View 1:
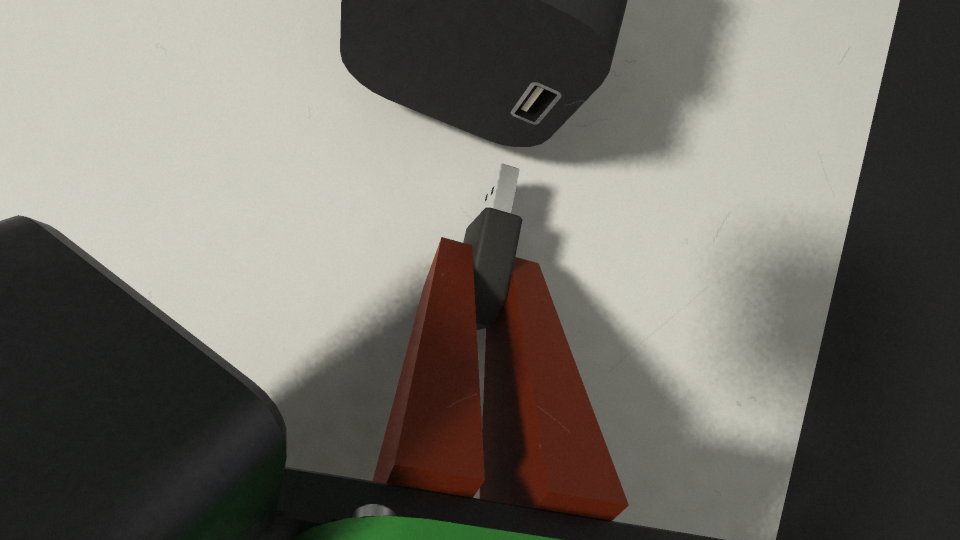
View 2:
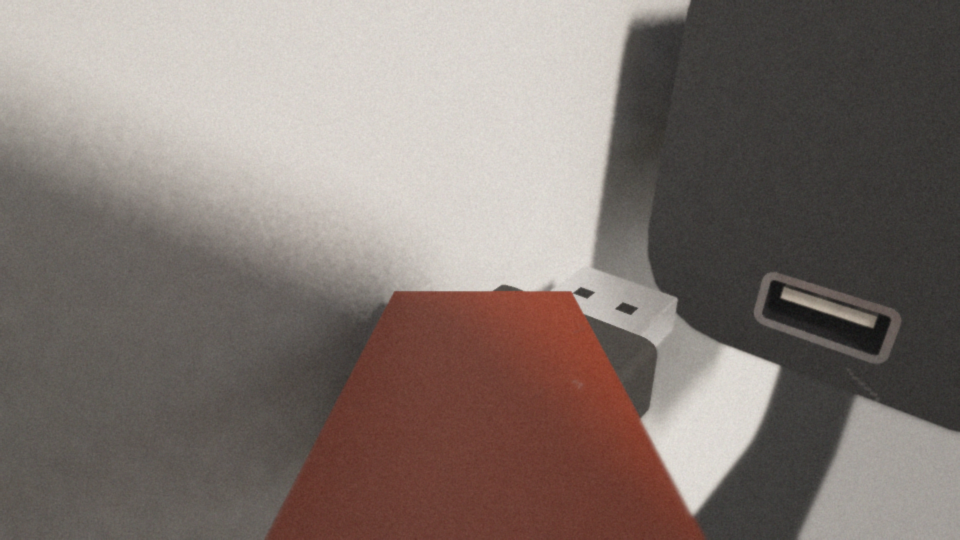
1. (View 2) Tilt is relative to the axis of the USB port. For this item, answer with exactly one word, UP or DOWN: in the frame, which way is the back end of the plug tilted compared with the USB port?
DOWN
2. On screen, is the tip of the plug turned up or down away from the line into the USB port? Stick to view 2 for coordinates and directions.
up
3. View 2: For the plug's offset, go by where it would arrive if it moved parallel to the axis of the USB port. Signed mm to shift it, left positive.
-19.3 mm
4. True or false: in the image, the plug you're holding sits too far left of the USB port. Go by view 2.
True
